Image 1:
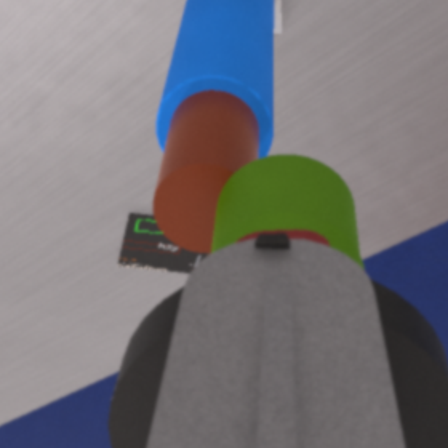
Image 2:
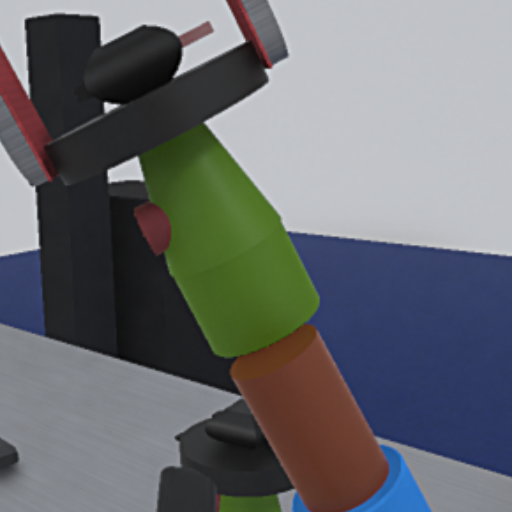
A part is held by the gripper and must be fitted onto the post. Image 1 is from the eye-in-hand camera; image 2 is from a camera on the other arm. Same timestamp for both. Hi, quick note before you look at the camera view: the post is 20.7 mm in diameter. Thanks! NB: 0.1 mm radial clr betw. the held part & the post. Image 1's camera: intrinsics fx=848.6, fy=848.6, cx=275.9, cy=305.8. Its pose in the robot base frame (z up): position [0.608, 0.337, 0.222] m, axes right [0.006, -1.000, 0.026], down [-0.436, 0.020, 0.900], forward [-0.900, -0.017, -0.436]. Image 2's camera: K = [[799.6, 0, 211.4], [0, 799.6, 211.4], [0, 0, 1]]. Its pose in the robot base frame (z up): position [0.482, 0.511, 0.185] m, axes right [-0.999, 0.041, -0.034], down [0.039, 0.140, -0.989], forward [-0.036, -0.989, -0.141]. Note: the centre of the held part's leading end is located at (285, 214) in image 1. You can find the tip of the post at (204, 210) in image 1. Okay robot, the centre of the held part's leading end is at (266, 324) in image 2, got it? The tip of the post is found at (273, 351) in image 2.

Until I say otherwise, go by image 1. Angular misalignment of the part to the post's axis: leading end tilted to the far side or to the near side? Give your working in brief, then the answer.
Leading end at (285, 214)
10 mm back along its center line: (285, 243)
If it were straight, that would be at (286, 242)
The difference has a component of 1.2 px to the far side
At about 4.43 px/mm, that's 1.2 / 4.43 = 0.3 mm
Its back end leans asin(0.3 / 10) = 2° that way, so its leading end points to the near side
Answer: near side

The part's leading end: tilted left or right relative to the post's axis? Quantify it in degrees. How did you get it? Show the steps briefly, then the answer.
Leading end at (285, 214)
10 mm back along its center line: (285, 243)
If it were straight, that would be at (286, 242)
The difference has a component of 0.6 px left
At about 5.27 px/mm, that's 0.6 / 5.27 = 0.1 mm
Its back end leans asin(0.1 / 10) = 1° that way, so its leading end points right
Answer: 1° right
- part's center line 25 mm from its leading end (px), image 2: (217, 230)
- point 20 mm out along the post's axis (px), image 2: (228, 270)
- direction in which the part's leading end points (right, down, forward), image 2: [0.45, 0.87, 0.18]
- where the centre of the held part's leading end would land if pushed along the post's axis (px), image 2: (267, 326)
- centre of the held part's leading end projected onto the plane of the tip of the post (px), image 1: (285, 213)

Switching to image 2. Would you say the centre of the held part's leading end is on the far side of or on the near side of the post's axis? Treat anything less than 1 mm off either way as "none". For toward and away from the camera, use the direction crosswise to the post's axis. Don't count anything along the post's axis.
far side

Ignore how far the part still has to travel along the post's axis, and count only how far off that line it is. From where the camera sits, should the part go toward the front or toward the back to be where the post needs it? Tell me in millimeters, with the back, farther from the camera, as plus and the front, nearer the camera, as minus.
-16.1 mm
